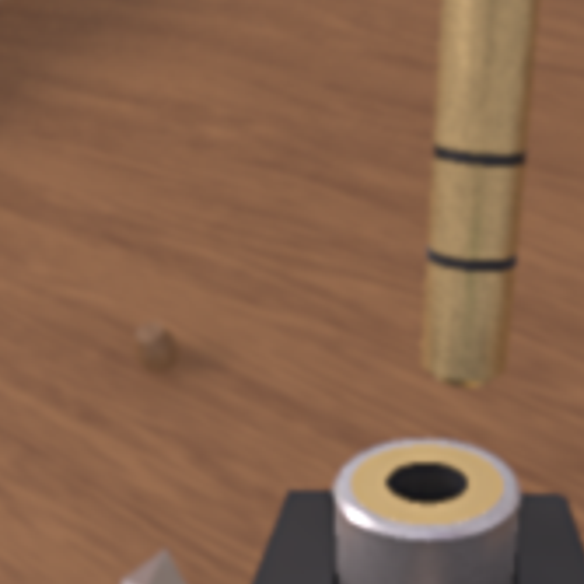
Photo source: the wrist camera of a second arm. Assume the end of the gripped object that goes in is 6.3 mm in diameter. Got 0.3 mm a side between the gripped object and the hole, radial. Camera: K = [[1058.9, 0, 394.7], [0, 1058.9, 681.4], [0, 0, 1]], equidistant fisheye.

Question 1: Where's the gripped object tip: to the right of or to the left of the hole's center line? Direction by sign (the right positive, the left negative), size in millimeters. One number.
2.6
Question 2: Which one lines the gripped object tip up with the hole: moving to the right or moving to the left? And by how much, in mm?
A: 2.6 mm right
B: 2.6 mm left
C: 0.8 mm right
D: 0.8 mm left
B
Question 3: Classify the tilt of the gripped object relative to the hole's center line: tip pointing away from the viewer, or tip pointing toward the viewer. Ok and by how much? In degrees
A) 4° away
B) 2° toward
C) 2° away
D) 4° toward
D
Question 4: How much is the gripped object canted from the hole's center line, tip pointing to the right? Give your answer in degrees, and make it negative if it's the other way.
-2
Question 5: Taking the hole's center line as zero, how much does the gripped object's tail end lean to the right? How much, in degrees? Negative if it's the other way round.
2
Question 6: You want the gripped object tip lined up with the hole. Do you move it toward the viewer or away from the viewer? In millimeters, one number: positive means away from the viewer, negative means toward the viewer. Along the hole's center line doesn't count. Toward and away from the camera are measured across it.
2.1
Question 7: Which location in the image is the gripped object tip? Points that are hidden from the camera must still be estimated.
(463, 376)
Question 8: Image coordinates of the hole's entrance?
(427, 482)
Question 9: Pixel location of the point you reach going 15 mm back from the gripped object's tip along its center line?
(478, 179)
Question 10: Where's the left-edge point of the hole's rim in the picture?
(385, 481)
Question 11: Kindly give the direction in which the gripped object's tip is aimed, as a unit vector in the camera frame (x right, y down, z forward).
[-0.04, 0.78, 0.62]
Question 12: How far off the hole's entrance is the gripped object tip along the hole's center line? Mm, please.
10.8 mm
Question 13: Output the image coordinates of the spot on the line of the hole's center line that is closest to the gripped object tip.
(429, 363)
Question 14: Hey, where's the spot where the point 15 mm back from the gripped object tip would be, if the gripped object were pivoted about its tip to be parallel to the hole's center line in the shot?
(468, 182)
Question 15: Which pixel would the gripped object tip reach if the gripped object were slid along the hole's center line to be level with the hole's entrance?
(458, 497)
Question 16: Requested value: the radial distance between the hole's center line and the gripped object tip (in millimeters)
3.3
